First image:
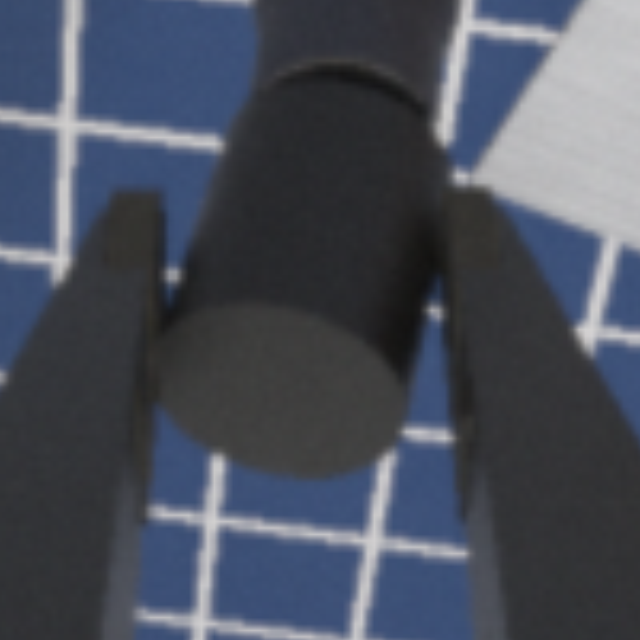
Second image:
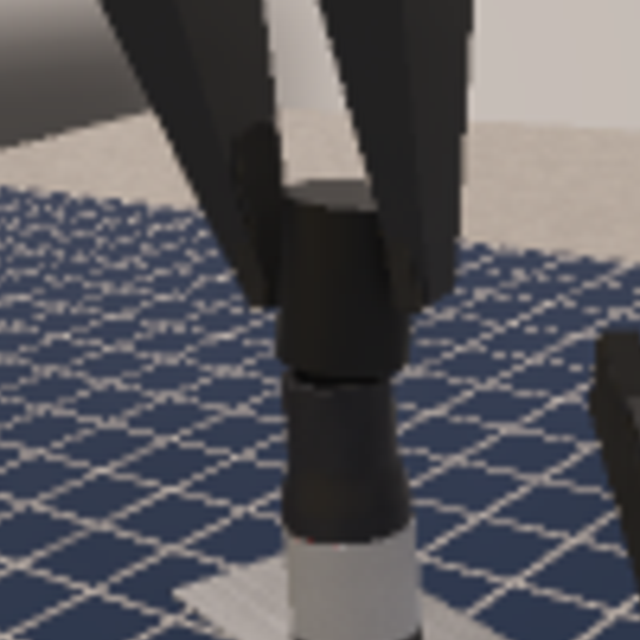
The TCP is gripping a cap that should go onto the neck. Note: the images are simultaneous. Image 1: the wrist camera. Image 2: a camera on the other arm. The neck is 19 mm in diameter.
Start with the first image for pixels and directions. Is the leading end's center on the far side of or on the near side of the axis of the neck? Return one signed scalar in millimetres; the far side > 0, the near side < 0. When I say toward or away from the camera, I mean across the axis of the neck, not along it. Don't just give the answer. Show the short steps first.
The first image: leading end at (339, 166), neck at (340, 138)
The second image: leading end at (341, 357), neck at (336, 370)
Let g be the gap along the axis, d the offset away from the first image's camera, and s the offset to the right in the first image
s ≈ 0.2 mm
In the first image it looks 2.7 mm out along the axis: 0.64 g + 0.77 d = 2.7
In the second image it looks 2.2 mm out along the axis: 0.95 g + 0.24 d + 0.2 s = 2.2
Solving: g = 1.8 mm, d = 2.0 mm
Final answer: 2.0
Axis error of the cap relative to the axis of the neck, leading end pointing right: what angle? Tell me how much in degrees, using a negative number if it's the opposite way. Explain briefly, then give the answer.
Leading end at (339, 166)
20 mm back along its center line: (296, 322)
If it were straight, that would be at (321, 312)
The difference has a component of 24.1 px left
At about 11.22 px/mm, that's 24.1 / 11.22 = 2.1 mm
Its rear end leans asin(2.1 / 20) = 6° that way, so its leading end points right
Final answer: 6
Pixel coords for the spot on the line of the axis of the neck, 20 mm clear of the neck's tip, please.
(323, 281)
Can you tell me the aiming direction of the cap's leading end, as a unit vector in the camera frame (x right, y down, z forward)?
[0.20, -0.62, 0.76]
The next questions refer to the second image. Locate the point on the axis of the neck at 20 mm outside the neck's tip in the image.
(326, 255)
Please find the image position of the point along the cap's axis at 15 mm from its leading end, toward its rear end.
(347, 271)
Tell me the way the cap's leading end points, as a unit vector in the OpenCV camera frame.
[-0.06, 0.98, 0.18]
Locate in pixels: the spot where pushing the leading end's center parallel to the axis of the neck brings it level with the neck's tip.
(342, 367)
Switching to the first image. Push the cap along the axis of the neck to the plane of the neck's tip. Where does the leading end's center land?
(340, 154)
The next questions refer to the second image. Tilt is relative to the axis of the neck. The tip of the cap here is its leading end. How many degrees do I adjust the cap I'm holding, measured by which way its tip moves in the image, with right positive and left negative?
8°
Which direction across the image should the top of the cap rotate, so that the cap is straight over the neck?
Left
